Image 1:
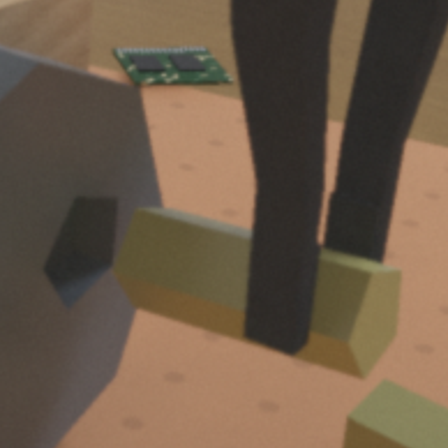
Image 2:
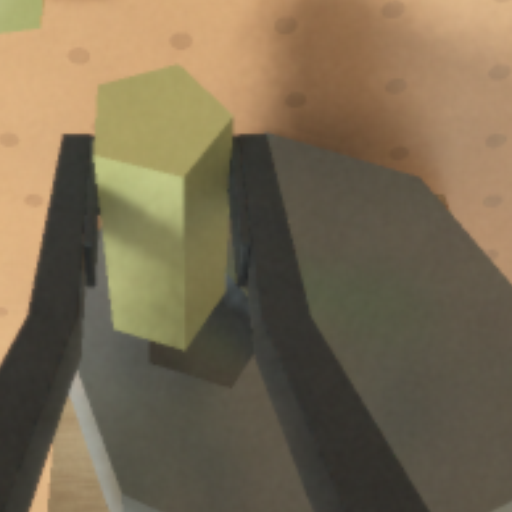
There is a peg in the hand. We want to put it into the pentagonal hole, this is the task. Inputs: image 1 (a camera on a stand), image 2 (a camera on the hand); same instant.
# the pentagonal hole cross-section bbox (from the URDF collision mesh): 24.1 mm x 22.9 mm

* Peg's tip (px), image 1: (144, 252)
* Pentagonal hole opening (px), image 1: (83, 247)
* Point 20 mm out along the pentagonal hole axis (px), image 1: (169, 282)
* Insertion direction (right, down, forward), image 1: [-0.78, -0.29, 0.56]
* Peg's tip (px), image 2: (163, 293)
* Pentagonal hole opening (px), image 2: (204, 324)
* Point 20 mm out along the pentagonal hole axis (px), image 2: (209, 258)
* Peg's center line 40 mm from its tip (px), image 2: (158, 155)
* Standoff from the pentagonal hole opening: 8.9 mm
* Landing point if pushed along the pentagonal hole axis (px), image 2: (163, 321)
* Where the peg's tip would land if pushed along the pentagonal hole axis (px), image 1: (107, 238)
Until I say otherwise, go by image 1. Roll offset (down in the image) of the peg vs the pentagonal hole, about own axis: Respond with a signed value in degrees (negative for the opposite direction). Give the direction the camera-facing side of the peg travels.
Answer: 0.0
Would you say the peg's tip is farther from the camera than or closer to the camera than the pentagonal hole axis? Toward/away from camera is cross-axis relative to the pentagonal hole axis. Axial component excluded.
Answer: Farther
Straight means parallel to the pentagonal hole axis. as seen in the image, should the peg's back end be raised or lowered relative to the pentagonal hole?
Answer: it should be lowered.
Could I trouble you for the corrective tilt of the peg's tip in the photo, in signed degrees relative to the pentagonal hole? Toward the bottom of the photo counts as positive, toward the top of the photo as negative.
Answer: -4.7°
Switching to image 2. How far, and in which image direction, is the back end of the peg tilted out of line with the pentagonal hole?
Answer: 1.5° to the left
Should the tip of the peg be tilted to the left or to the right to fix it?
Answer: The tip should be tilted to the left.
